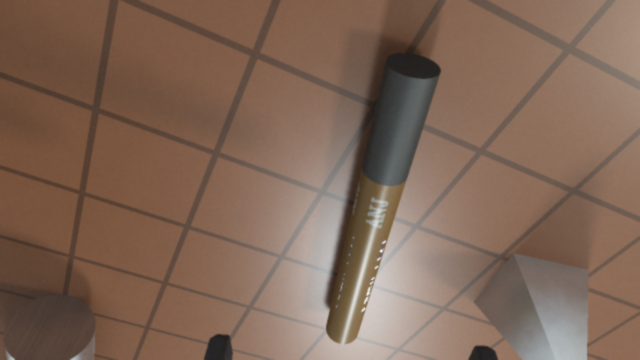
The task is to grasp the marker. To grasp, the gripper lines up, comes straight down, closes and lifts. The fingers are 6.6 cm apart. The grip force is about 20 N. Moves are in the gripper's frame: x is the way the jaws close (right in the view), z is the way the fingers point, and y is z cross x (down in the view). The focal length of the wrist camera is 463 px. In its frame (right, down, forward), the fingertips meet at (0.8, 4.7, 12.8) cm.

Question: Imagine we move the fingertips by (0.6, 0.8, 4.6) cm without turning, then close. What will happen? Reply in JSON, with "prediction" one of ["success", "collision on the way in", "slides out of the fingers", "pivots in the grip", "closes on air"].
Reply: {"prediction": "closes on air"}
